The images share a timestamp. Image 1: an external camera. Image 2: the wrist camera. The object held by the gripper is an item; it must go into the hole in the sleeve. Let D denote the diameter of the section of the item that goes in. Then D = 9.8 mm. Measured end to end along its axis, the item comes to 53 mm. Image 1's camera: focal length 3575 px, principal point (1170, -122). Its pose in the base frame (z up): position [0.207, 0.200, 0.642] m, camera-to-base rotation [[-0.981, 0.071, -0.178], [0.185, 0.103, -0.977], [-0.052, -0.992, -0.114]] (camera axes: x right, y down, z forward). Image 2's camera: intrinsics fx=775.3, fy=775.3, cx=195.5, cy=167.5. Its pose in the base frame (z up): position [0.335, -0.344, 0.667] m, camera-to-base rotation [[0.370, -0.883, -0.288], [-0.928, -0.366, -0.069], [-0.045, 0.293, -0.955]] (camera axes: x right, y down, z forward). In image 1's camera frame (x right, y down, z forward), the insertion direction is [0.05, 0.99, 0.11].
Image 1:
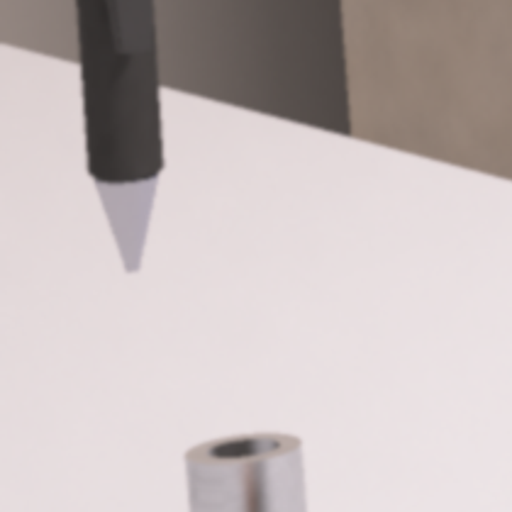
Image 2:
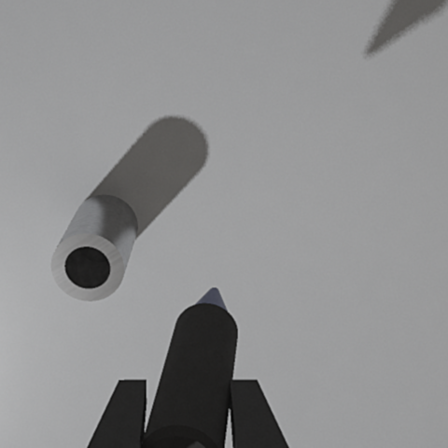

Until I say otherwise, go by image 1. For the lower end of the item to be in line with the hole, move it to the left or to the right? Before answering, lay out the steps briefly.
Tip at (132, 270), hole at (243, 448)
Gap along the axis ≈ 23.3 mm
Pushed straight in, it lands at (145, 416)
Its miss has a component of 95.1 px to the left
Scale that way ≈ 6.79 px/mm
Offset = 95.1 / 6.79 = 14.0 mm
Answer: Right
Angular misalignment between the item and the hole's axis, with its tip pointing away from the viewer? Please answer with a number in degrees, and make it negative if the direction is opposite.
4
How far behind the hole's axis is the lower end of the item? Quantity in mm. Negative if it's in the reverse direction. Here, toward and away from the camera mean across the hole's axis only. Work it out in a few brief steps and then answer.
Image 1: tip at (132, 270), hole at (243, 448)
Image 2: tip at (214, 291), hole at (87, 267)
Let g be the gap along the axis, d the offset away from image 1's camera, and s the offset to the right in image 1
s ≈ -14.0 mm
In image 1 it looks 29.2 mm out along the axis: 0.97 g + 0.25 d = 29.2
In image 2 it looks 25.1 mm across the axis (right is positive): 0.99 d + 0.13 s = 25.1
Solving: g = 23.1 mm, d = 27.2 mm
Answer: 27.2
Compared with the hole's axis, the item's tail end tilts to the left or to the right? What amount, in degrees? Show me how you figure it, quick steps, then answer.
Tip at (132, 270)
30 mm back along its center line: (120, 82)
If it were straight, that would be at (116, 80)
The difference has a component of 4.1 px to the right
At about 6.76 px/mm, that's 4.1 / 6.76 = 0.6 mm
Its tail end leans asin(0.6 / 30) = 1° that way, so its tip points to the left
Answer: 1 deg right
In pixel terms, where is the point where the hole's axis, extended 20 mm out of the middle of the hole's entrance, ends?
(232, 318)
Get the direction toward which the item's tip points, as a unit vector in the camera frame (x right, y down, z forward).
[0.01, 0.99, 0.17]
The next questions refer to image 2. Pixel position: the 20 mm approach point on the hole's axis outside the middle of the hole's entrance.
(70, 307)
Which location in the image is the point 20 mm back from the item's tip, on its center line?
(204, 342)
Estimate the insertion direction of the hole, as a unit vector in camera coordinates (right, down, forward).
[0.04, -0.29, 0.96]
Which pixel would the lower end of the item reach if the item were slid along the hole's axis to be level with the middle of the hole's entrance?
(216, 246)
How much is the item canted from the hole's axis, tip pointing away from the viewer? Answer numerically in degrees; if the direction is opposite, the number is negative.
-1
